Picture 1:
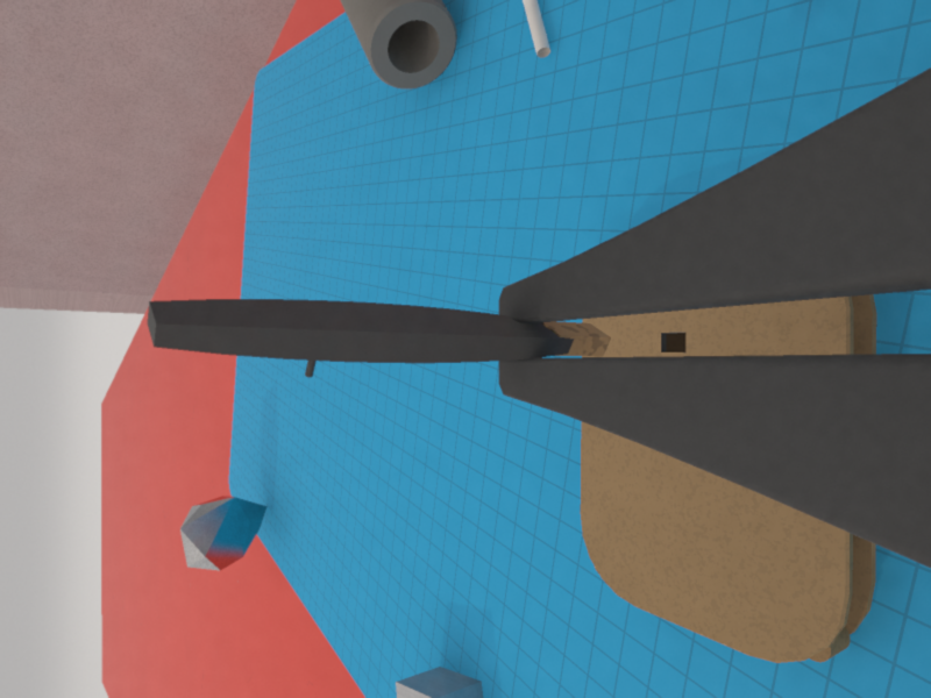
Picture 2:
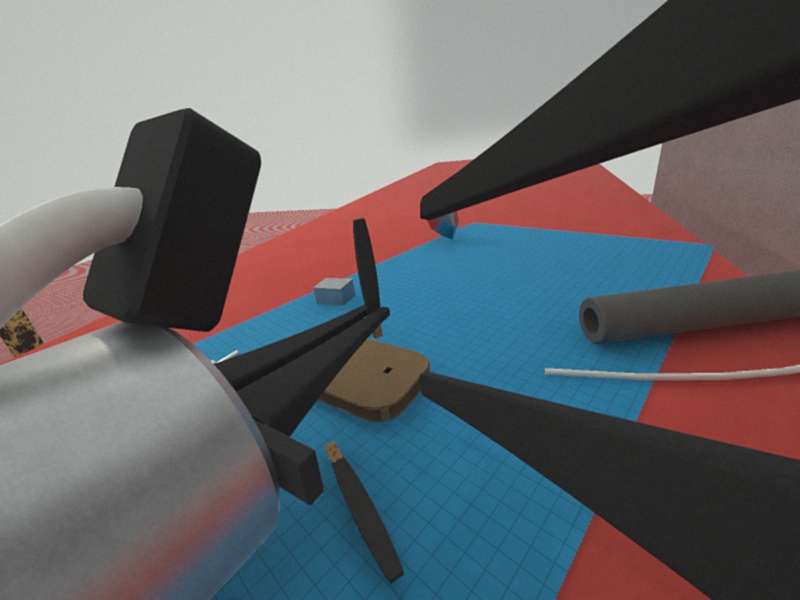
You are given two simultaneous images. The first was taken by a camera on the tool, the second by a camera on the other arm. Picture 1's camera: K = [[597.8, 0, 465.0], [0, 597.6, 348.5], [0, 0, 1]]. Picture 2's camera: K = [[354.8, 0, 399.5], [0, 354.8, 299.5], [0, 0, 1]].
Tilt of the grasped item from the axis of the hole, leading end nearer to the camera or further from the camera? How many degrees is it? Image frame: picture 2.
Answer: 0.2° further
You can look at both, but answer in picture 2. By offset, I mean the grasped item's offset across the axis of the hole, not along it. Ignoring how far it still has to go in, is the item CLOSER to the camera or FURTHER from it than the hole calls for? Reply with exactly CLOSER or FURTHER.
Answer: CLOSER
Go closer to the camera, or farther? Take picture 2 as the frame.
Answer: Farther.
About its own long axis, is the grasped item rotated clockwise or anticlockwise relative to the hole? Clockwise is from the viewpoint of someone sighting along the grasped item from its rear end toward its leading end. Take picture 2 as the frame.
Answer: clockwise
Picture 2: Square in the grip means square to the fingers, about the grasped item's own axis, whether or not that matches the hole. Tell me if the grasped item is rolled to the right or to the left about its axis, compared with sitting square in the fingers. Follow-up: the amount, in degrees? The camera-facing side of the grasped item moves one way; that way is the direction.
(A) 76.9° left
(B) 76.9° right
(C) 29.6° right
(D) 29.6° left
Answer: D
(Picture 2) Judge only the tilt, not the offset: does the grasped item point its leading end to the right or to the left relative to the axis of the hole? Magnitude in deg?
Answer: 0.2° right
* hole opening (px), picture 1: (673, 342)
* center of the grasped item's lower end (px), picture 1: (597, 339)
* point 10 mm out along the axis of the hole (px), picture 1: (639, 341)
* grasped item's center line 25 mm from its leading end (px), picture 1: (473, 335)
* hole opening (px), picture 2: (387, 370)
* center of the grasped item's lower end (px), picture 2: (377, 336)
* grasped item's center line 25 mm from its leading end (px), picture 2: (371, 295)
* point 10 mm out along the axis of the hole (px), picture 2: (385, 356)
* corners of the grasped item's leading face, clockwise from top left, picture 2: (372, 336), (380, 333), (383, 336), (374, 339)
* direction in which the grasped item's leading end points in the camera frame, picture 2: [0.11, 0.90, 0.43]
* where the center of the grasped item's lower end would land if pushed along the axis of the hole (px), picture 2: (383, 374)
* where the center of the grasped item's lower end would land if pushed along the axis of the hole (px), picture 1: (692, 343)
